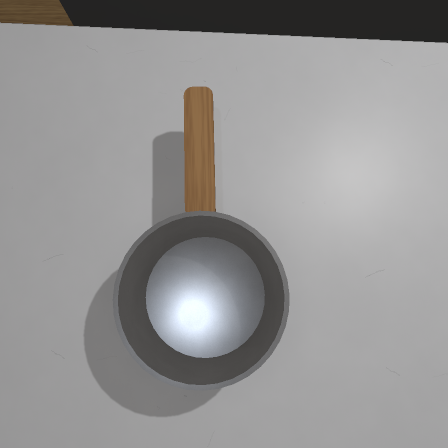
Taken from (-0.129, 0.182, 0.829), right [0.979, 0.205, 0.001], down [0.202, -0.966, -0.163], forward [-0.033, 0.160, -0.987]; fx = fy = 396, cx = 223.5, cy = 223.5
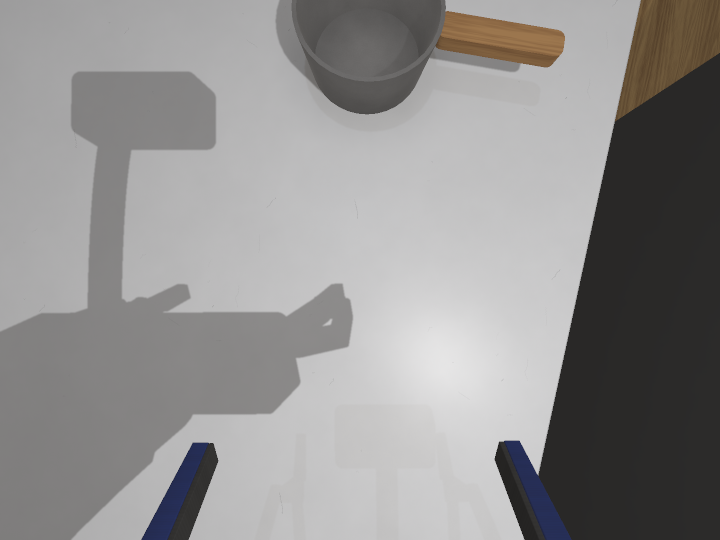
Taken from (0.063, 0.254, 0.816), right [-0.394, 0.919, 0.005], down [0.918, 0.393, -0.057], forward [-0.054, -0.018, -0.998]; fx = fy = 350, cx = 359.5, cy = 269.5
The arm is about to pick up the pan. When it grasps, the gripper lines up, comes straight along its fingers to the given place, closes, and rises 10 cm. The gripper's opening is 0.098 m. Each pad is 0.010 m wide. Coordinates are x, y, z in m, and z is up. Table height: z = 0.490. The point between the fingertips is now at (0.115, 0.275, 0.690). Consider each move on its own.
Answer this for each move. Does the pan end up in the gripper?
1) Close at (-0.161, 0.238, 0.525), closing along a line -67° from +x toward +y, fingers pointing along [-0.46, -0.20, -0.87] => No.
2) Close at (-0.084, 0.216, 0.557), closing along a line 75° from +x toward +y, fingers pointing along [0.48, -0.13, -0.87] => No.
